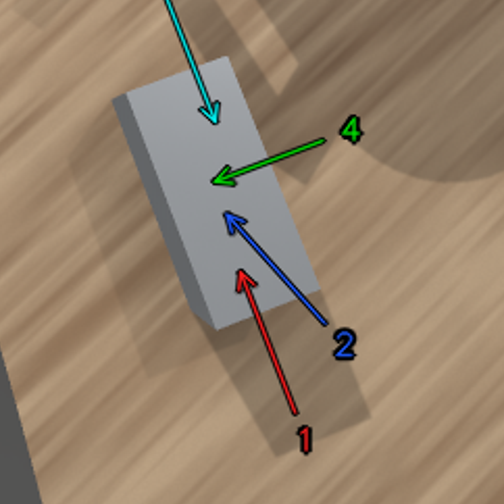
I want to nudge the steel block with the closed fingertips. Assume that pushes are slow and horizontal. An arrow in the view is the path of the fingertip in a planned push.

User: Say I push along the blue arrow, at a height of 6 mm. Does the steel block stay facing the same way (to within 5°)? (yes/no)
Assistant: yes
